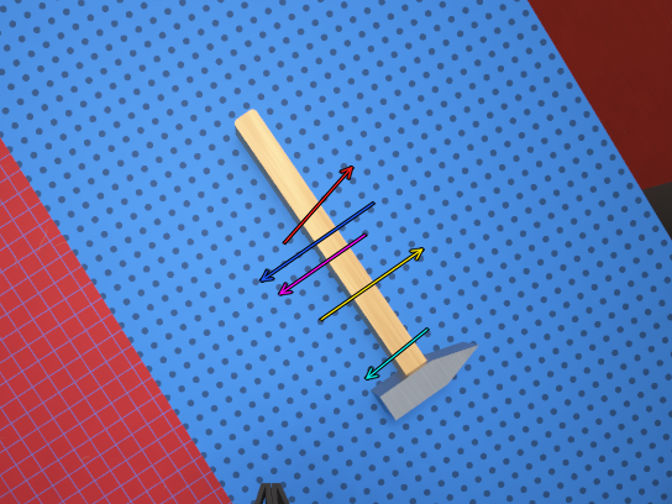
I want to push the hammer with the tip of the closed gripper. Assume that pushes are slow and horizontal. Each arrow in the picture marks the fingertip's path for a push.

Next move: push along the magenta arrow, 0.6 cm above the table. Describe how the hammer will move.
It slides, and turns counterclockwise by about 35° (seen from above).
